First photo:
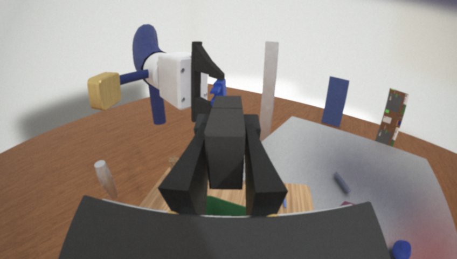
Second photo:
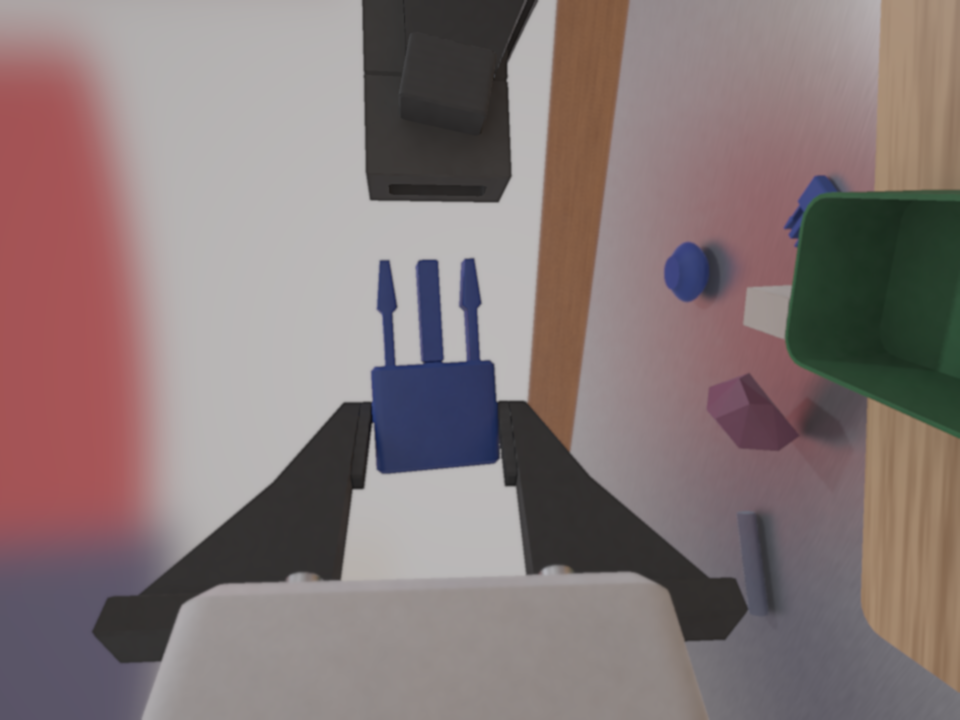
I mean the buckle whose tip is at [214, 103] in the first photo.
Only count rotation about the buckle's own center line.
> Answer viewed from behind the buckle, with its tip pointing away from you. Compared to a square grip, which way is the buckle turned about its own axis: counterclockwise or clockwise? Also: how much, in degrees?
clockwise, 7°
